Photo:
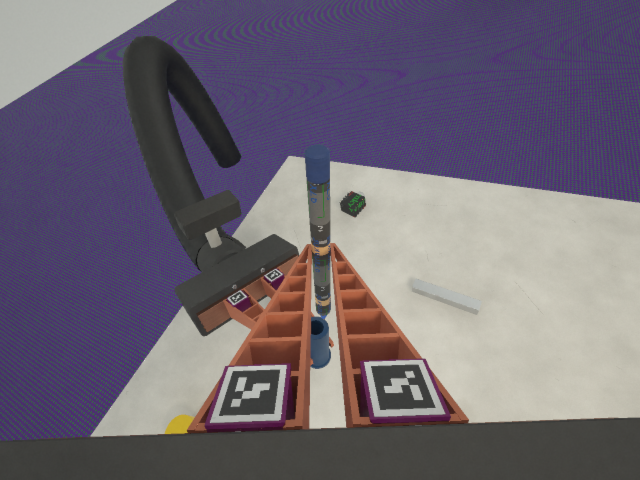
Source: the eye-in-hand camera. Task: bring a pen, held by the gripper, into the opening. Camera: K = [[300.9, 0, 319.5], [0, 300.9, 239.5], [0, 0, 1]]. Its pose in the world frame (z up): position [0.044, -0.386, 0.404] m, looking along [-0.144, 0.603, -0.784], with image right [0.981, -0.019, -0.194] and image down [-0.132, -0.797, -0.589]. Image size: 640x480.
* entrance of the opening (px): (315, 327)
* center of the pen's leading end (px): (323, 319)
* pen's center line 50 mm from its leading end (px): (322, 280)
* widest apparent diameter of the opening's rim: 17 px
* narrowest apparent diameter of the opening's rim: 15 px
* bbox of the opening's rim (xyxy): [307, 320, 323, 334]
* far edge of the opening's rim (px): (315, 320)
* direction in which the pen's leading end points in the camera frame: [0.03, 0.69, 0.72]
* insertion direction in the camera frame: [0.03, 0.73, 0.68]
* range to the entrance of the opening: 23.6 cm
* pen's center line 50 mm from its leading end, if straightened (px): (322, 276)
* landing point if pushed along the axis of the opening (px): (323, 322)
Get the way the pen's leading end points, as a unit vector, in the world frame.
[-0.17, -0.11, -0.98]
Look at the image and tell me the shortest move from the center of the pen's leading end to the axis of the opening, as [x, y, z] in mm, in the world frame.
[-6.1, -4.0, 1.8]
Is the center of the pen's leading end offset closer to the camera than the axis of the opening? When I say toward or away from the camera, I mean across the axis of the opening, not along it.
no
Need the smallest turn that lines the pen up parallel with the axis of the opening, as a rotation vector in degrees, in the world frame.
[-4, 0, 1]
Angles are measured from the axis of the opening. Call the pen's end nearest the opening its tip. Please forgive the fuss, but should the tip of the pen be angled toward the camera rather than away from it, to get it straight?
Yes
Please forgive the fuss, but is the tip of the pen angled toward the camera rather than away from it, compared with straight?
No
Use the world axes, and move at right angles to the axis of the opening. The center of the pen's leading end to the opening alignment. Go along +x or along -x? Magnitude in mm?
-x, 6.1 mm
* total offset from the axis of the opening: 7.5 mm
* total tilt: 4°
